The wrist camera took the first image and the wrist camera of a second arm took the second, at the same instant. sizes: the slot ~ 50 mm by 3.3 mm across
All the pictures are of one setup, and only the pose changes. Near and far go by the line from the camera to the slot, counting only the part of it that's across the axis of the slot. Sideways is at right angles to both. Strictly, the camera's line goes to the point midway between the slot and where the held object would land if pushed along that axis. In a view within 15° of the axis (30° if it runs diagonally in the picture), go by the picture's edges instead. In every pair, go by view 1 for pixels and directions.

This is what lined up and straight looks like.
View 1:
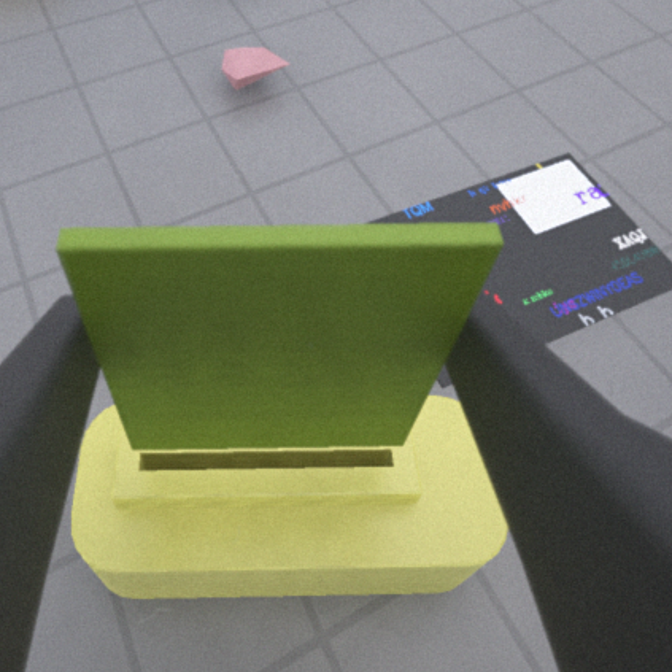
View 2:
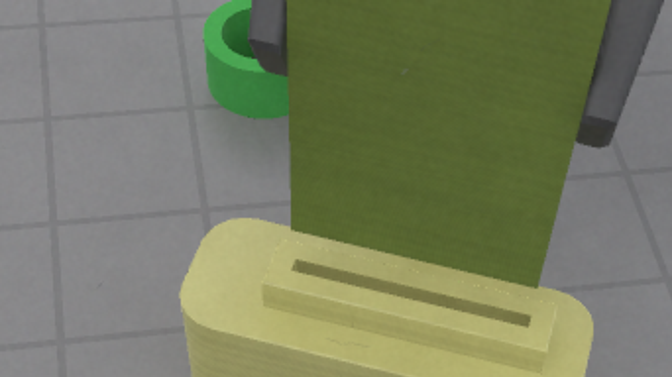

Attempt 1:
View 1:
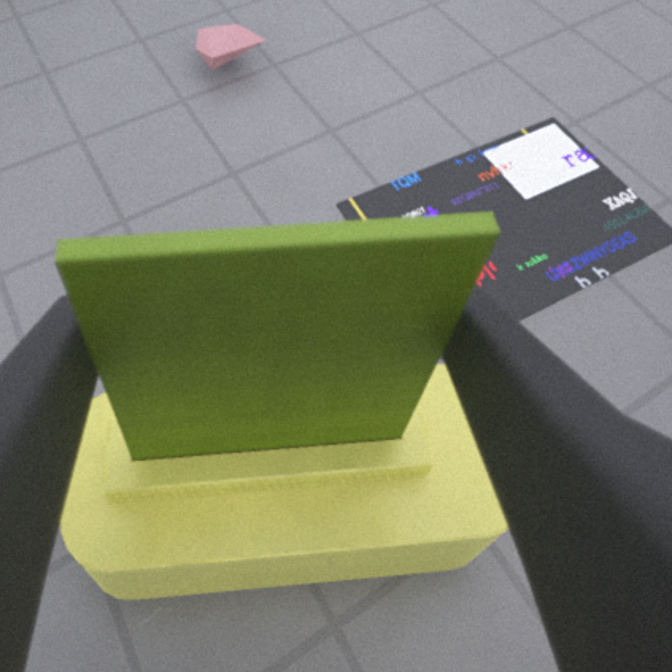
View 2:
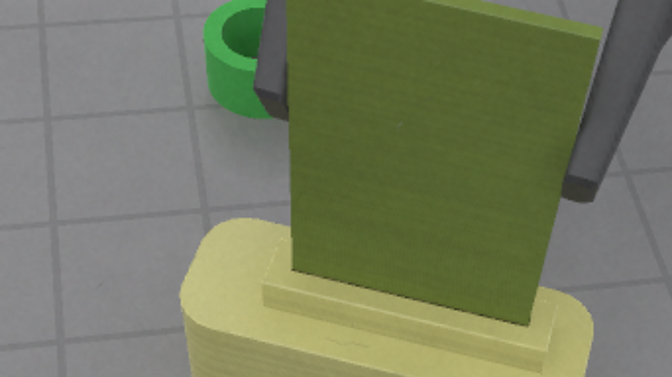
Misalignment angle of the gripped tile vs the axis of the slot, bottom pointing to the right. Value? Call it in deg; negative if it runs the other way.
0
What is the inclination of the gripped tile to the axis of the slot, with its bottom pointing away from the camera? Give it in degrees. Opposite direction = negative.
0
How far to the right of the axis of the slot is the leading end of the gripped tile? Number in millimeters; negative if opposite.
0.0
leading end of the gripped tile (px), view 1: (267,440)
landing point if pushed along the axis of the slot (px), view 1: (267,440)
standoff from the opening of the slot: 0.2 mm

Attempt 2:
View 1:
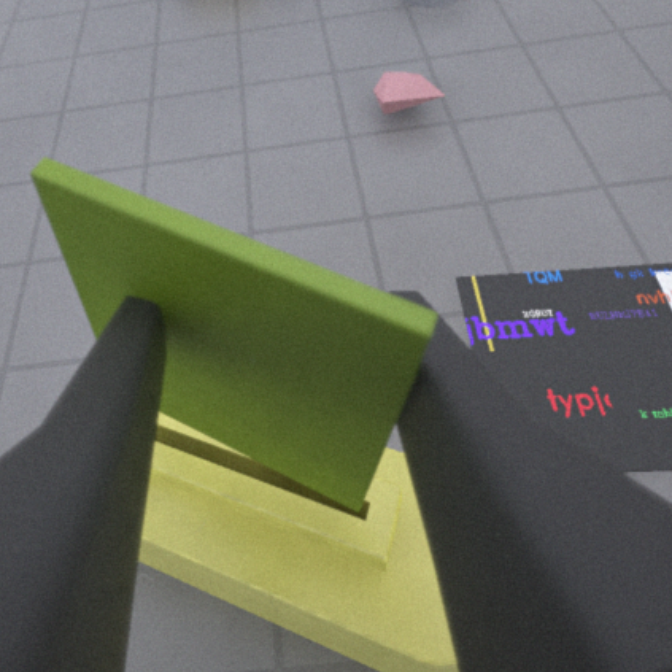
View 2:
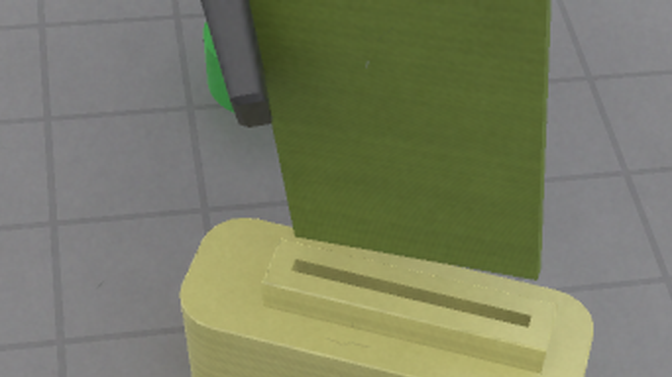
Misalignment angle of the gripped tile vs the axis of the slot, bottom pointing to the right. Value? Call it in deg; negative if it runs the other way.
-6
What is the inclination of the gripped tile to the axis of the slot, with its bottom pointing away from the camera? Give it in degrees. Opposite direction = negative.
7
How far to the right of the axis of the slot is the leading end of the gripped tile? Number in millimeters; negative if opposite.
0.1
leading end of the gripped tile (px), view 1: (234,440)
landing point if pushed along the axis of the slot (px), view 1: (243,464)
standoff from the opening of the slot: 11.7 mm

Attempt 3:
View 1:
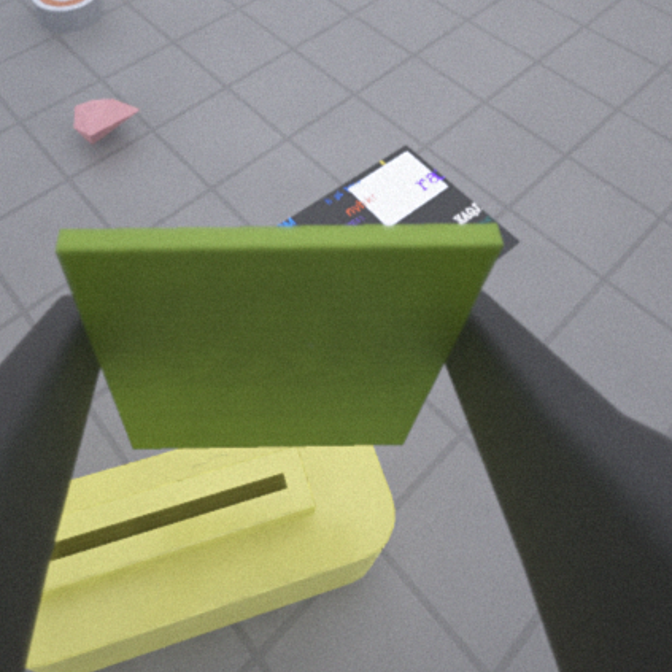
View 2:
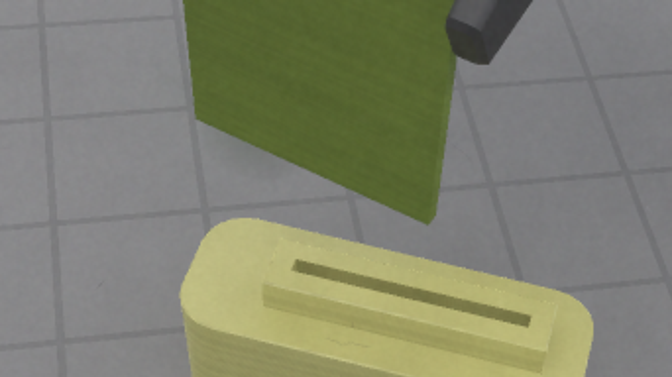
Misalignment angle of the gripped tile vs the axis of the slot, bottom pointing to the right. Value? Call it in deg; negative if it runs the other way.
0
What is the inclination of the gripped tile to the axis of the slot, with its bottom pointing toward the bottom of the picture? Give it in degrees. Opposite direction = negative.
0
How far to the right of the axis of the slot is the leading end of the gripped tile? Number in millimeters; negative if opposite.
19.6
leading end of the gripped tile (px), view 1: (268,439)
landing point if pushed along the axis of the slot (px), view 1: (265,483)
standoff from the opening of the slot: 28.2 mm
